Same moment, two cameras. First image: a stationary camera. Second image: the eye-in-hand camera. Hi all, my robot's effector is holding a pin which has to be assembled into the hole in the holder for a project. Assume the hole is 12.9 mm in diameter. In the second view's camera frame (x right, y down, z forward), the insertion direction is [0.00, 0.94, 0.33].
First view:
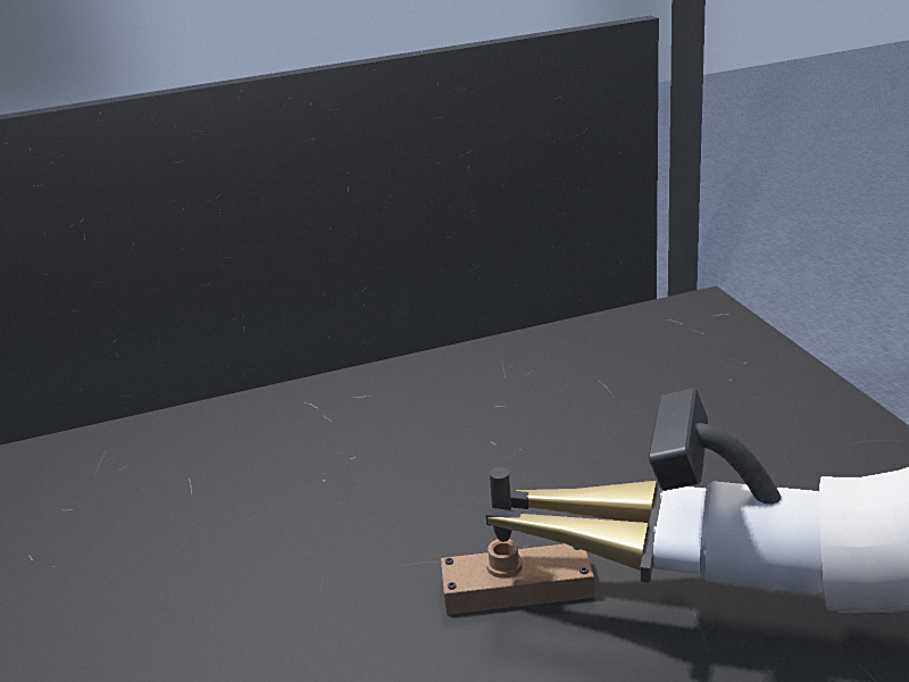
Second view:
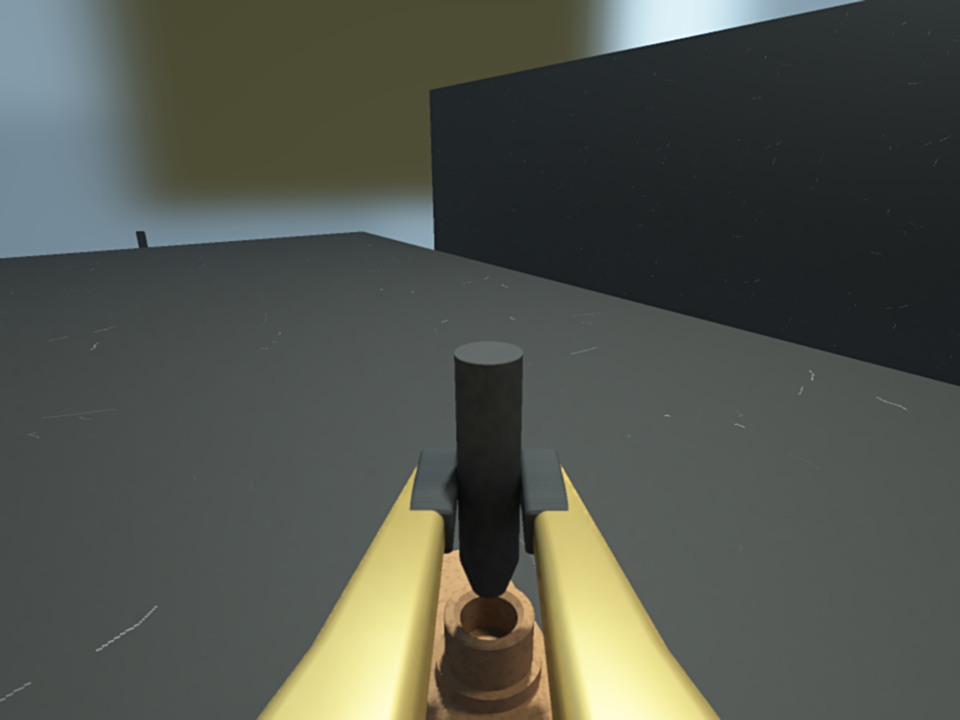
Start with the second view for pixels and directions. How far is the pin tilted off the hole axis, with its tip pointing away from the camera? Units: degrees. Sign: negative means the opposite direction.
1
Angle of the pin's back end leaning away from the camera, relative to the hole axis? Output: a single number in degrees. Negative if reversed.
-1
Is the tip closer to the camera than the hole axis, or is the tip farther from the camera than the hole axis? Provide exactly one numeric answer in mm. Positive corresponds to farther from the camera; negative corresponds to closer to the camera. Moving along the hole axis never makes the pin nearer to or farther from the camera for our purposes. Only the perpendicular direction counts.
-1.1
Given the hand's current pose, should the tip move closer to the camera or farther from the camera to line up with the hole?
farther
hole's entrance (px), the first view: (502, 547)
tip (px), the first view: (503, 538)
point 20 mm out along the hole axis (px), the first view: (500, 523)
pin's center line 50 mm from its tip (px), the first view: (499, 476)
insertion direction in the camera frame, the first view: [0.09, 0.88, 0.47]
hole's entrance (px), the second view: (488, 611)
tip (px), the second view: (489, 585)
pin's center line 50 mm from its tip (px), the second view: (488, 366)
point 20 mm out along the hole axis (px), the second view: (488, 535)
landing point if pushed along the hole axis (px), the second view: (489, 615)
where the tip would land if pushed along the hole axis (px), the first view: (504, 547)
